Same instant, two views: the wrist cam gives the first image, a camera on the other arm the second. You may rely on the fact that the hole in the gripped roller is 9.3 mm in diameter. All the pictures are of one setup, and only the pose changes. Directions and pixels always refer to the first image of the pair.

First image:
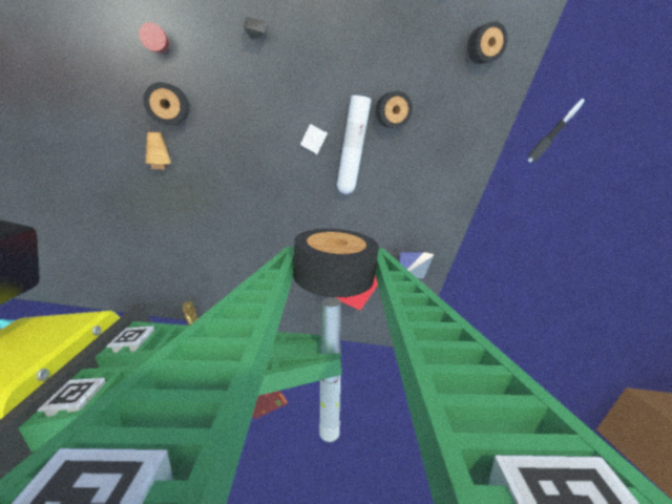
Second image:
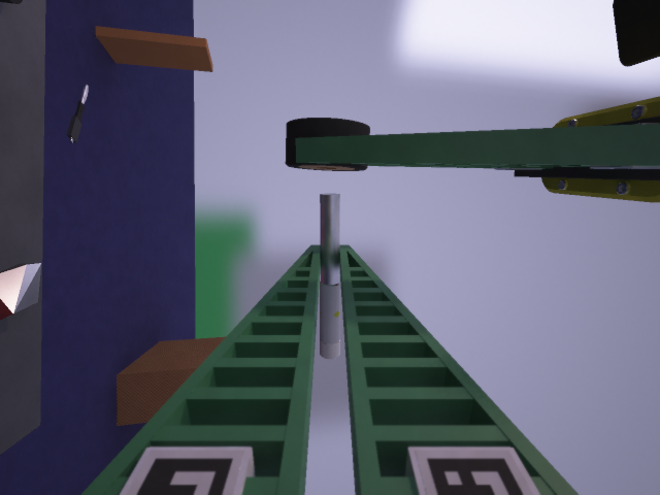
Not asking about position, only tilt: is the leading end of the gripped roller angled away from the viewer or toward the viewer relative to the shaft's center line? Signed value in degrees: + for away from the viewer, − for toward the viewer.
+3

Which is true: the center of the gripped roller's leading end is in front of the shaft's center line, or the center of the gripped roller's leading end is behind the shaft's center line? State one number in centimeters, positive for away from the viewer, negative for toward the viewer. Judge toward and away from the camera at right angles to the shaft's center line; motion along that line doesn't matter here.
+0.15

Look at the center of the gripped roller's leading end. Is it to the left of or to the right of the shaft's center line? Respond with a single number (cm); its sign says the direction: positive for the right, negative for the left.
+0.09

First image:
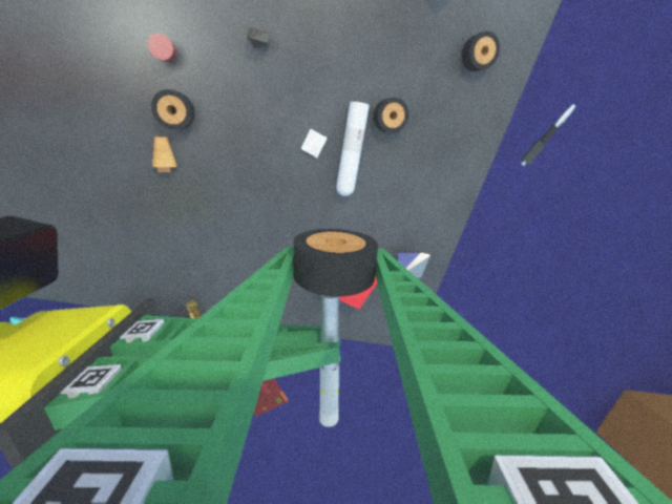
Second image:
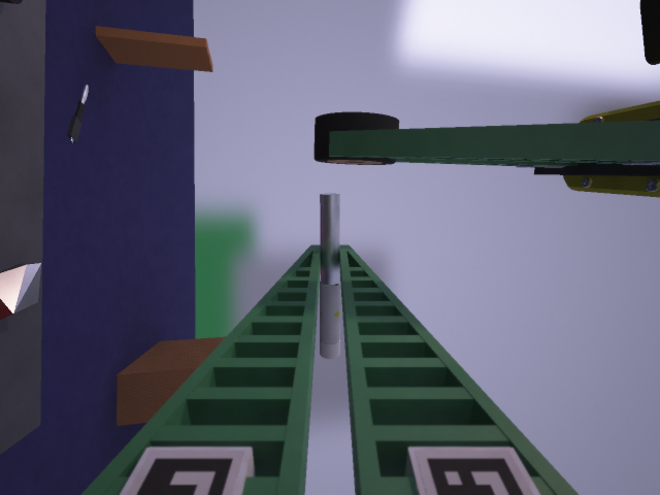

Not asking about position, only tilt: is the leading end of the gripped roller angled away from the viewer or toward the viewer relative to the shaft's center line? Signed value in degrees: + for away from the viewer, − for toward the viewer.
+2

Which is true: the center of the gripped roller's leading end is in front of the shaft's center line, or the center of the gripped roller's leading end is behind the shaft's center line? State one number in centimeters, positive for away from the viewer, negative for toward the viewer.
-1.09

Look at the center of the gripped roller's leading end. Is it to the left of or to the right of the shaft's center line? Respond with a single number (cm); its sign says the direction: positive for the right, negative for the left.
+0.16

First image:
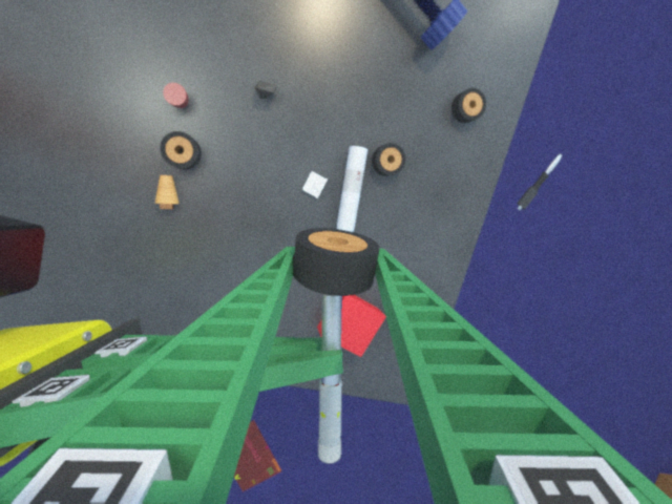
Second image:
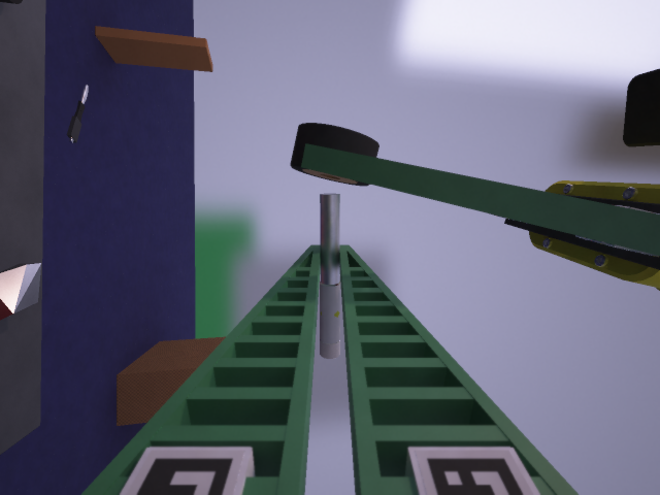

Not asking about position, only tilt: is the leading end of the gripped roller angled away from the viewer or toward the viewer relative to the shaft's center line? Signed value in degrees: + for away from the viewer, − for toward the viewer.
+13

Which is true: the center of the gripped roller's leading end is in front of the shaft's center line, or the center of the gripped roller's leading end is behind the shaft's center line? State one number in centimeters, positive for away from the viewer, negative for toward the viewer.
0.00

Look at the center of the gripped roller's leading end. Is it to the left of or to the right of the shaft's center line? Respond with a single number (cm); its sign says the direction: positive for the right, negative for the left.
+0.01

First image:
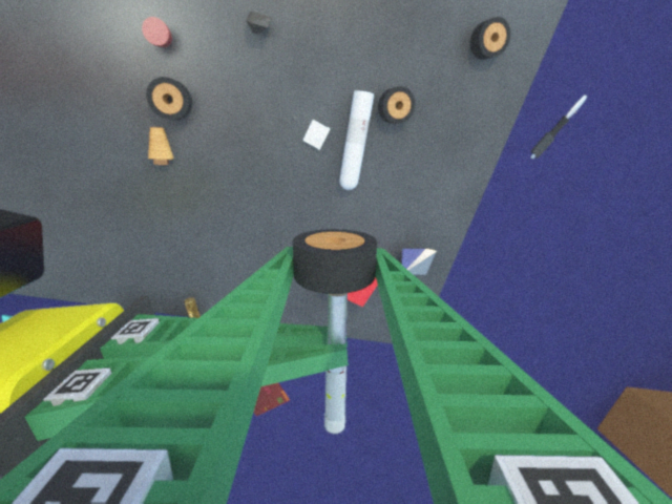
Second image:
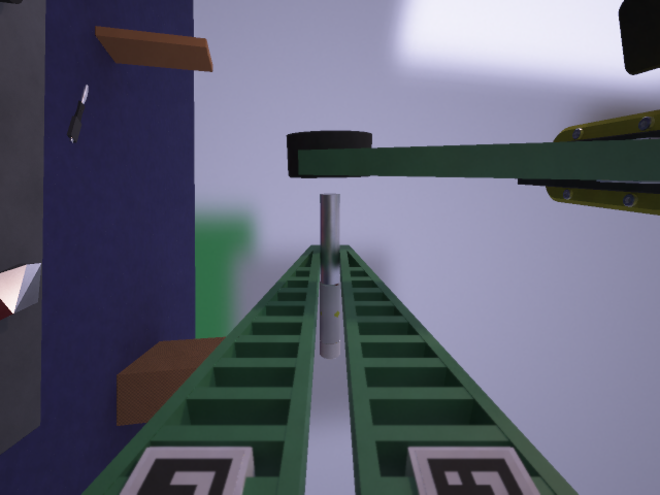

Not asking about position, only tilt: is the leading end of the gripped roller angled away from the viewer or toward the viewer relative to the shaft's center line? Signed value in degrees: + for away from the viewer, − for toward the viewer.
-1

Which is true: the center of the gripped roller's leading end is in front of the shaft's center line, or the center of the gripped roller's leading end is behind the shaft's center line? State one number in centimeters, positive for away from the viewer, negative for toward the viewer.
0.00

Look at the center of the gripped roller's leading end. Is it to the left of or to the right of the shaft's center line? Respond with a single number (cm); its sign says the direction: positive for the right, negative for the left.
-0.15
